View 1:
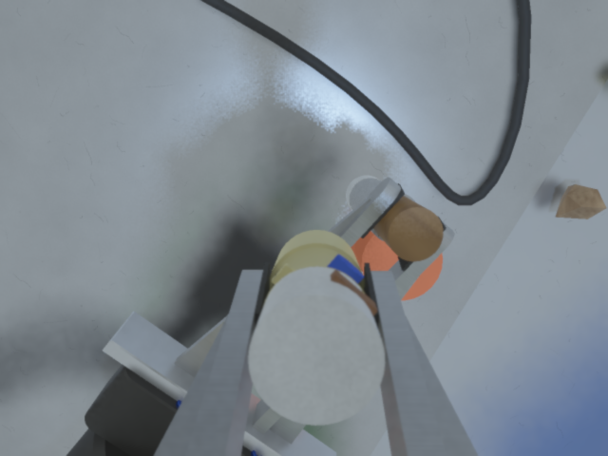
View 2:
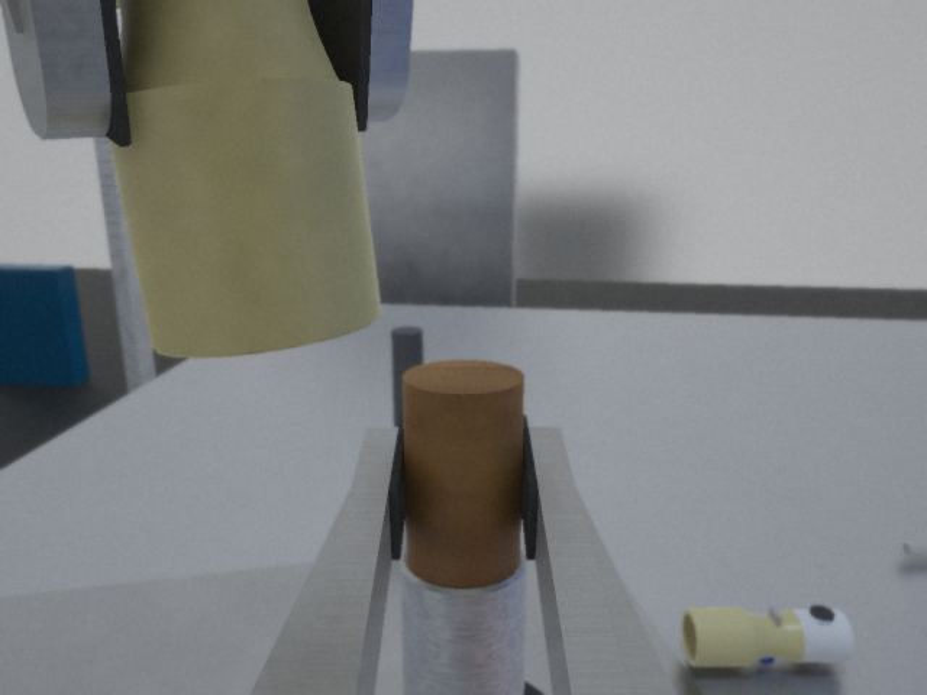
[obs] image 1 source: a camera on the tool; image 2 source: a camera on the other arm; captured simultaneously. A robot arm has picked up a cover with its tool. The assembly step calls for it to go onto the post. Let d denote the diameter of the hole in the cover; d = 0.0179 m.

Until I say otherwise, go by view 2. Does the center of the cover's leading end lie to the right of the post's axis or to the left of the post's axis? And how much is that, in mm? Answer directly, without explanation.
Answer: left, 22.0 mm
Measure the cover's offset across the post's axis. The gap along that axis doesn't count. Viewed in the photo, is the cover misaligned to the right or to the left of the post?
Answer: Left
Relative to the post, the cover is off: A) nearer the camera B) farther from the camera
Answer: A
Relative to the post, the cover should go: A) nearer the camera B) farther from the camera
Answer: B
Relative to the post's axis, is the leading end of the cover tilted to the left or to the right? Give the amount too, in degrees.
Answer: right, 6 degrees
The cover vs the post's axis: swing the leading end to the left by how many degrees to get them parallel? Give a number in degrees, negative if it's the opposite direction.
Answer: 6
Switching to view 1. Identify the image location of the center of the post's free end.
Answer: [415, 234]
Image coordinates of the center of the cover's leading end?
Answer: [316, 270]
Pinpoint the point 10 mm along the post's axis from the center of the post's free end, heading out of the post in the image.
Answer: [425, 242]
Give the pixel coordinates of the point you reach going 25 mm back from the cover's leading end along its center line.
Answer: [316, 294]
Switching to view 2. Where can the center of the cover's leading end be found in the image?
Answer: [270, 328]
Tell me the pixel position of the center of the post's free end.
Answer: [463, 375]
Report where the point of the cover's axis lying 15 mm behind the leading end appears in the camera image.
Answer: [245, 176]
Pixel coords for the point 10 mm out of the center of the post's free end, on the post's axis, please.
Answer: [463, 303]
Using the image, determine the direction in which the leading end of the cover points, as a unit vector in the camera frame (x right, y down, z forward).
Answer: [0.10, 0.97, 0.24]
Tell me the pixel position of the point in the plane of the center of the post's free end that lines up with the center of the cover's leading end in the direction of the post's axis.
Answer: [278, 442]
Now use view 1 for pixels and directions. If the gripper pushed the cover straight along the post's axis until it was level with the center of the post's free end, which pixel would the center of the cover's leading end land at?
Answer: [313, 258]
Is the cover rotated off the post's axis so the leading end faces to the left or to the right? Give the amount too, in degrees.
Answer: right, 4 degrees
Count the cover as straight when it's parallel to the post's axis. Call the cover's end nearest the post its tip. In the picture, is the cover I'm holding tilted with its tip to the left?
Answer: No
